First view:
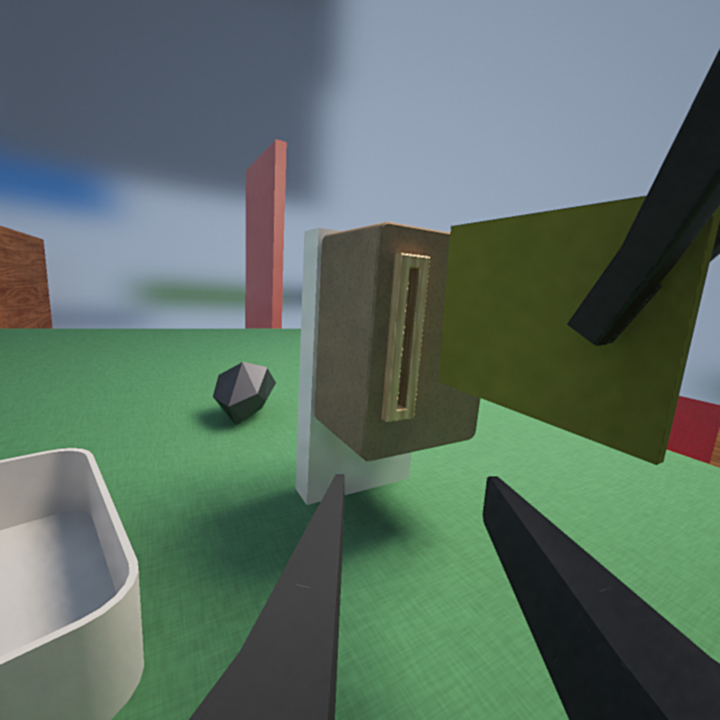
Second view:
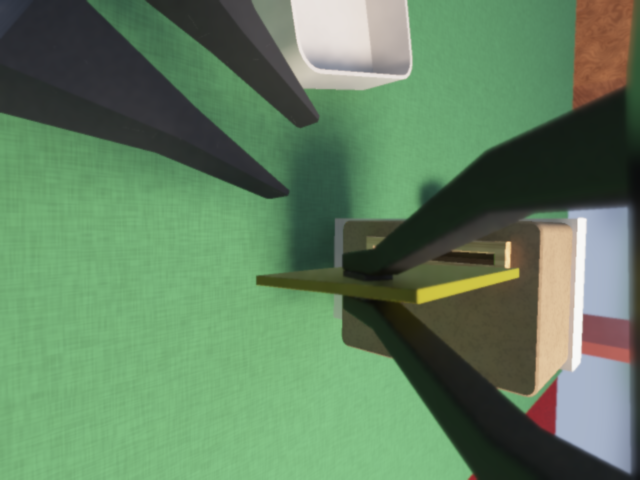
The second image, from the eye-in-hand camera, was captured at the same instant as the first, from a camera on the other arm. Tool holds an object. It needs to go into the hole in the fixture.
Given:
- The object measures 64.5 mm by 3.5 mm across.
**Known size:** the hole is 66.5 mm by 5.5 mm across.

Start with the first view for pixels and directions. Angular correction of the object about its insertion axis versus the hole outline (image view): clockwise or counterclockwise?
clockwise

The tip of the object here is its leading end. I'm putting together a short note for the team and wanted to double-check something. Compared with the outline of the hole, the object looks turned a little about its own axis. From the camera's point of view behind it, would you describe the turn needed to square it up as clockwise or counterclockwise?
Clockwise

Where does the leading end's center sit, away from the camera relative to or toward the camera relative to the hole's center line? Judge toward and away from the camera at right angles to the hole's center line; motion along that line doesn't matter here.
away

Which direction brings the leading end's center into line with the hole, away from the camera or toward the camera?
toward
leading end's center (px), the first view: (447, 307)
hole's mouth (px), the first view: (408, 341)
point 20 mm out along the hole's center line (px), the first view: (437, 349)
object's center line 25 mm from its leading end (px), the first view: (495, 313)
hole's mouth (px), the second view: (426, 255)
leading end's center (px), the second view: (442, 269)
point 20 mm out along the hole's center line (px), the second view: (406, 257)
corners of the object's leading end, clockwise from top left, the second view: (382, 262), (519, 268), (519, 277), (382, 269)
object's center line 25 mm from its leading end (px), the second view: (414, 273)
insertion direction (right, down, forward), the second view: [0.68, -0.02, 0.73]
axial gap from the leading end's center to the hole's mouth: 18.1 mm
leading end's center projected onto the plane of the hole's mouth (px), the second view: (459, 266)
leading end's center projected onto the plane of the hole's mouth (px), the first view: (419, 304)

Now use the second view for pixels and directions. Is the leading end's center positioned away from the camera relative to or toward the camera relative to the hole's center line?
toward

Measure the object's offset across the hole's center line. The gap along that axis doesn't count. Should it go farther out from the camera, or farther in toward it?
Farther out from the camera, 16.1 mm.
